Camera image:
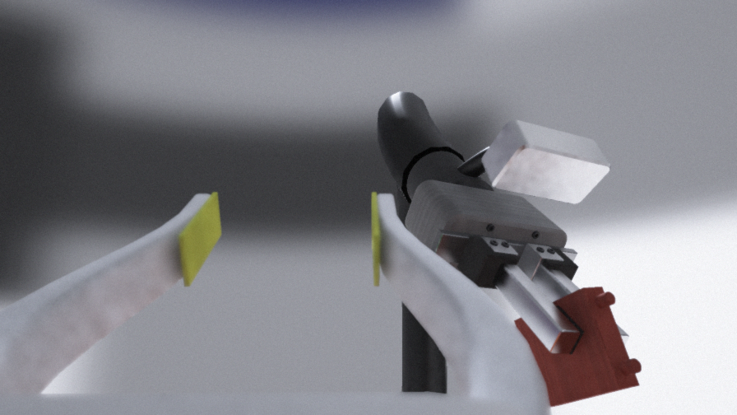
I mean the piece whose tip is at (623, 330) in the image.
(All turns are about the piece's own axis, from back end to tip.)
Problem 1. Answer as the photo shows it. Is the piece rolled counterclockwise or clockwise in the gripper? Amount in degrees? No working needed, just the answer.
counterclockwise, 8.1°
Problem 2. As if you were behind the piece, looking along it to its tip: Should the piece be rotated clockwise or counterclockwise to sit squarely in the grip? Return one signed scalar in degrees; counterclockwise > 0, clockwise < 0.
8.1
